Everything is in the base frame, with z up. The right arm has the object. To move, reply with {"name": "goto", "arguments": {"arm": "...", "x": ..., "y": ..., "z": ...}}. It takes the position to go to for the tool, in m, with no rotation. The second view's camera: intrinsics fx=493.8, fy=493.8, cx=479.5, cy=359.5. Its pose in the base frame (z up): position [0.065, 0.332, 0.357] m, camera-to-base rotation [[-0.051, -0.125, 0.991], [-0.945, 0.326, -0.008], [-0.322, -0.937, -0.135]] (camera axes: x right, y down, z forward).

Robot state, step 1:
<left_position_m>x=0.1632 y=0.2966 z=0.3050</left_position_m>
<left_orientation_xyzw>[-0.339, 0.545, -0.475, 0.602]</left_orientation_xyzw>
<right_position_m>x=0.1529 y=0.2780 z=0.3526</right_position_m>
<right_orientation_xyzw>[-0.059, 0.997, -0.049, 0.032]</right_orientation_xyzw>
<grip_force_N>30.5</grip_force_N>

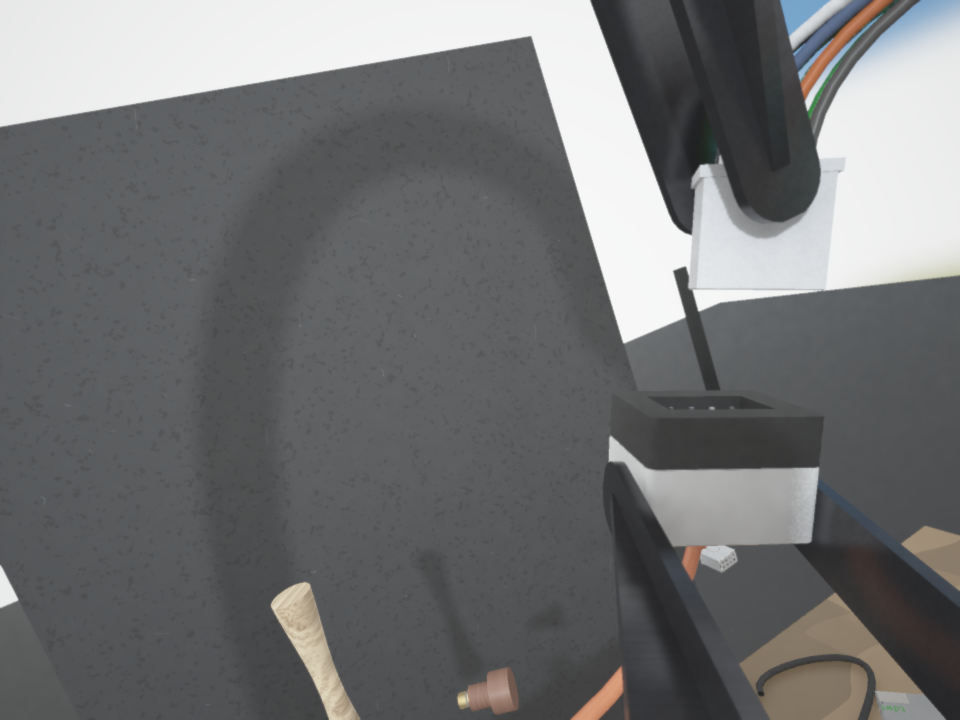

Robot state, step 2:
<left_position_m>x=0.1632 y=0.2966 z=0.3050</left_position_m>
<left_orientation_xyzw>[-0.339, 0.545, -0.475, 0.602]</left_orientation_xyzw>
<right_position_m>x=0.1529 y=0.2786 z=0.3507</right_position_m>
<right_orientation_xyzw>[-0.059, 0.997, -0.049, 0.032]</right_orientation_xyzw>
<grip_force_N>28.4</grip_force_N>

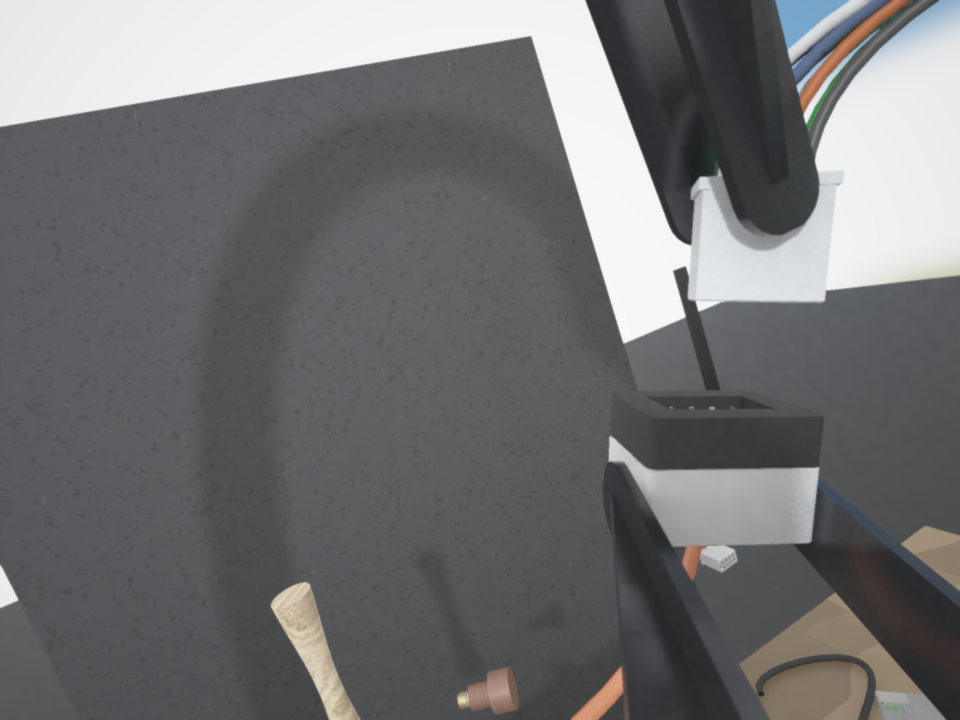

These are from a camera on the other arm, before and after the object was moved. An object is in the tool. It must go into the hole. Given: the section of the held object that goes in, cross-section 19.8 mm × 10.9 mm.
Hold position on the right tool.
{"name": "goto", "arguments": {"arm": "right", "x": 0.1529, "y": 0.2786, "z": 0.3507}}

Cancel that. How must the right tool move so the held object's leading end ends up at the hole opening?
{"name": "goto", "arguments": {"arm": "right", "x": 0.1583, "y": 0.2887, "z": 0.3332}}

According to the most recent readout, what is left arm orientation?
[-0.339, 0.545, -0.475, 0.602]

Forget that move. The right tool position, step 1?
x=0.1529 y=0.2780 z=0.3526
